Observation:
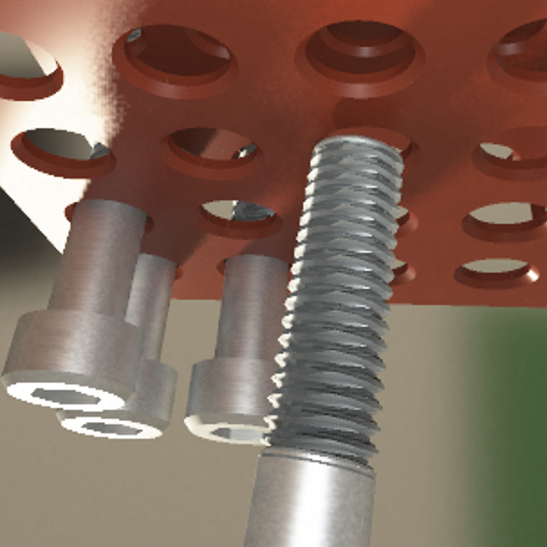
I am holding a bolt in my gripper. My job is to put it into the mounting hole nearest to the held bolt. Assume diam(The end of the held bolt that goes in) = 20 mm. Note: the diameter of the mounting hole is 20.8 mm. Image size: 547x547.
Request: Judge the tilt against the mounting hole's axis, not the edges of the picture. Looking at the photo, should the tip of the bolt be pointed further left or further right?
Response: It should be pointed further left.
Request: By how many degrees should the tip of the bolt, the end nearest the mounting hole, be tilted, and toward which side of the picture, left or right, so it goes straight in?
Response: 7° to the left
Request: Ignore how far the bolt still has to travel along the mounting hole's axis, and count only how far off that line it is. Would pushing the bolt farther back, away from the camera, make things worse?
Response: No
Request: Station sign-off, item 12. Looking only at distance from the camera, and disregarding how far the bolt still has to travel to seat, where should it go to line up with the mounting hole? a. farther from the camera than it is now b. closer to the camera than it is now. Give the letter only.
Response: a
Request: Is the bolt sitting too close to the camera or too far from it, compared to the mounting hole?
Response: Too close
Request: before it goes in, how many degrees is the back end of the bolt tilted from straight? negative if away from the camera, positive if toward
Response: -2°
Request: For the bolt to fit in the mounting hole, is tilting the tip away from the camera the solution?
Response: Yes
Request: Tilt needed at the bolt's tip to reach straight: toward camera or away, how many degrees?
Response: Away, 2°
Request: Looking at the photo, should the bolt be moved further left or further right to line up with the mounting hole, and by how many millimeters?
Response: Further right, 2 mm
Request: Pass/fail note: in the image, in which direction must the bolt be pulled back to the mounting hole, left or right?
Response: Right
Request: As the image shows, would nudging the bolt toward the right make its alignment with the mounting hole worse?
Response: No
